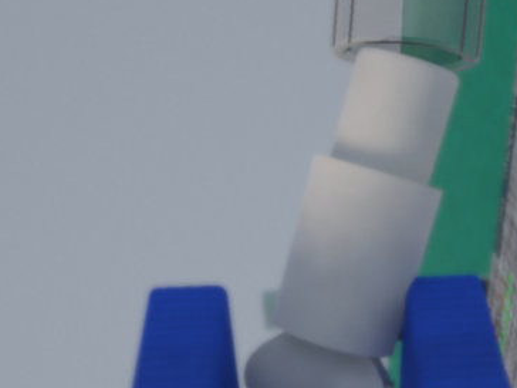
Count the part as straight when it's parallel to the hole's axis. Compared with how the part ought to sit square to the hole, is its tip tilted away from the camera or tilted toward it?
Toward it

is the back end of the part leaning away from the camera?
yes

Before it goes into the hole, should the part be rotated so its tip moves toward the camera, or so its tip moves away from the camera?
It should be rotated so its tip moves away from the camera.

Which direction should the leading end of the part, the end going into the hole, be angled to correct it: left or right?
left

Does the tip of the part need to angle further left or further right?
Further left

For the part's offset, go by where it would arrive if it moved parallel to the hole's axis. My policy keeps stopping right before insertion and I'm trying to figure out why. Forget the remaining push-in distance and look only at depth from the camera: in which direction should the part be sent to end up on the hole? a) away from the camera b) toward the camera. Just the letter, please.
a

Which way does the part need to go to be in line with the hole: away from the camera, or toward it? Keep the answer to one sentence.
It needs to go away from the camera.

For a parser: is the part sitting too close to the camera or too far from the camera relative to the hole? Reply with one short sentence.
It is too close to the camera.

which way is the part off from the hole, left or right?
right

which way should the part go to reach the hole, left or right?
left
